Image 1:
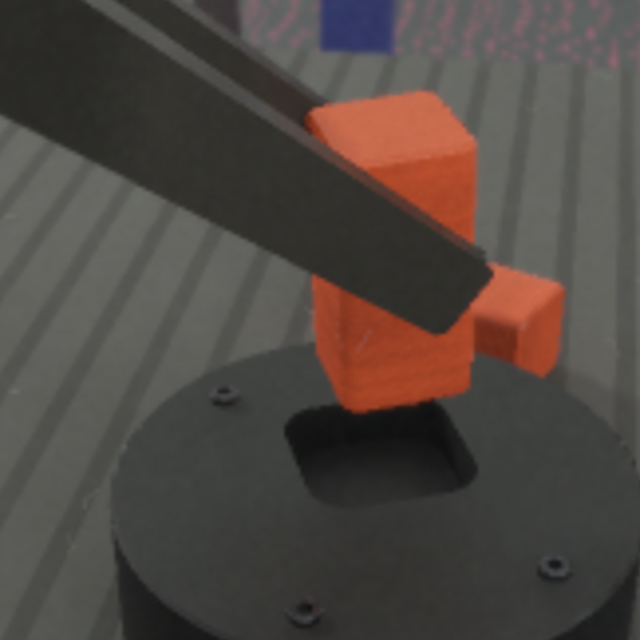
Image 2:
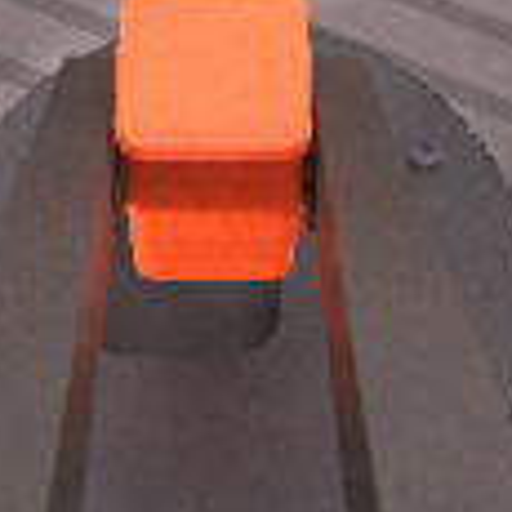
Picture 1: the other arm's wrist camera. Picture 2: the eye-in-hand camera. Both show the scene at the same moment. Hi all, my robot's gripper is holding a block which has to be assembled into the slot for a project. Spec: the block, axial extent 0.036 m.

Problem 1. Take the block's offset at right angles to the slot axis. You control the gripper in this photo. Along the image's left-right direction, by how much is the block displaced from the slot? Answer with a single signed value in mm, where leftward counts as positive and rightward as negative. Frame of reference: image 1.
-1.4 mm

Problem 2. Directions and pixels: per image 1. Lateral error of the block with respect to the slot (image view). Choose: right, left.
Right

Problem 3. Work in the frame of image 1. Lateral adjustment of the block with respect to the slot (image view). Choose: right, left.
Left

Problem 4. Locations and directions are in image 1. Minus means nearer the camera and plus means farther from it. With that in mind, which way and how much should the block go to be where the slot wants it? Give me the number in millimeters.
+3.9 mm

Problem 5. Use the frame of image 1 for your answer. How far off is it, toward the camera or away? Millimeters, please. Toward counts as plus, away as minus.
+3.9 mm

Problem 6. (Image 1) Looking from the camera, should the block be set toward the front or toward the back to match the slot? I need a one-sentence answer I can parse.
It should be set toward the back.

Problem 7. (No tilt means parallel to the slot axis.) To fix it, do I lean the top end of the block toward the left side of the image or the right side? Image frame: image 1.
Right side

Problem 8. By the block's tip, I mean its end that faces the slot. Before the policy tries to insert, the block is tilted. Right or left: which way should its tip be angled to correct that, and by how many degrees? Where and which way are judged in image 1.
Left, 2 degrees
